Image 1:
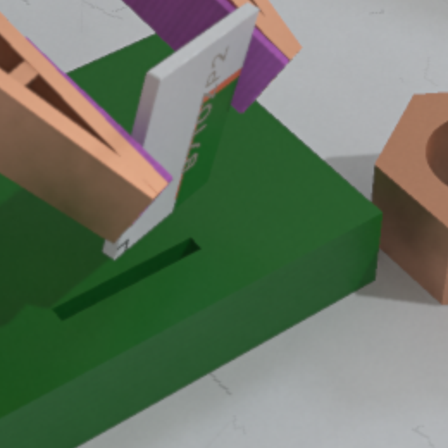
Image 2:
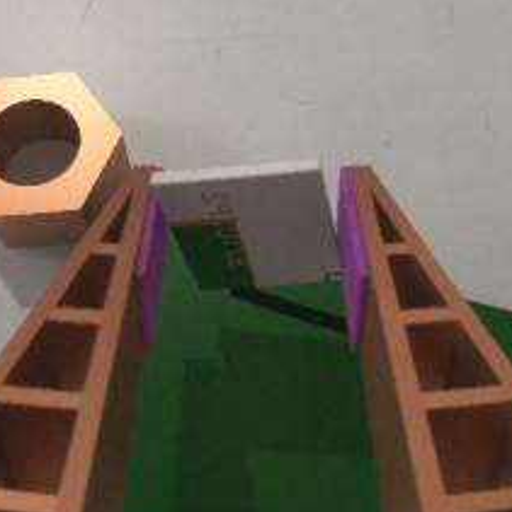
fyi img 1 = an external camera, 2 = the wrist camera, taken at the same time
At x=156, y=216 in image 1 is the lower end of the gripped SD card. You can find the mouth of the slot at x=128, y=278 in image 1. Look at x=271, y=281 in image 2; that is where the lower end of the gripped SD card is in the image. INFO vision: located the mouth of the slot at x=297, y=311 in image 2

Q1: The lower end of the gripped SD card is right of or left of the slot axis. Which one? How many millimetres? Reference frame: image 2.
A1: Left, 5 mm
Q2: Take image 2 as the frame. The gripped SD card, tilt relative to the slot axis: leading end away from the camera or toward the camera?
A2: Toward
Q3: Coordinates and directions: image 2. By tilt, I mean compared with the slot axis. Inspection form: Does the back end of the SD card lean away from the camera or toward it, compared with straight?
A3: The back end leans 8° away from the camera.
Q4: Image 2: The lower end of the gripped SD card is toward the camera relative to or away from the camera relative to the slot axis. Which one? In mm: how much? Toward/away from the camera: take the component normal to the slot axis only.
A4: Away, 2 mm
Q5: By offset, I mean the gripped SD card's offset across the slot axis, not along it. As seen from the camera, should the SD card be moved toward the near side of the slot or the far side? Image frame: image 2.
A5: near
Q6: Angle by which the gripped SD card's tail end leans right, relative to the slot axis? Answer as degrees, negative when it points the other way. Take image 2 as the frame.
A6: -11
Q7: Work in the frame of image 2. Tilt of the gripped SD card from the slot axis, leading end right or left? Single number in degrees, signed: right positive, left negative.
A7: 11
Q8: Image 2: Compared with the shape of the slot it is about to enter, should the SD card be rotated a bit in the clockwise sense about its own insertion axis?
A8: Yes
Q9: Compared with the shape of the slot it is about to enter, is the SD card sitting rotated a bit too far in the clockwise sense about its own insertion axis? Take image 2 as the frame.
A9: No
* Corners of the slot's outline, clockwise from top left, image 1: x=51, y=308, x=190, y=237, x=201, y=248, x=61, y=321
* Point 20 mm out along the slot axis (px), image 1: x=120, y=181
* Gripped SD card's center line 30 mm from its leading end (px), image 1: x=202, y=50
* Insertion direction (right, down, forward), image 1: [0.03, 0.69, 0.73]
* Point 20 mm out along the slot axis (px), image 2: x=304, y=273
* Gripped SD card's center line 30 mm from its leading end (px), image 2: x=237, y=180
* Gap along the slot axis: 10 mm
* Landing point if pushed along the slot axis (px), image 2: x=269, y=299
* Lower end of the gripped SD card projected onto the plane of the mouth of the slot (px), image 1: x=159, y=264
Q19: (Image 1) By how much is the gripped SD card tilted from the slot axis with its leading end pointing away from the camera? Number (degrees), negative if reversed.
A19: -2
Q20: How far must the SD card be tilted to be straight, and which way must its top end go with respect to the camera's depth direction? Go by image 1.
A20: 2 degrees, top end toward the camera
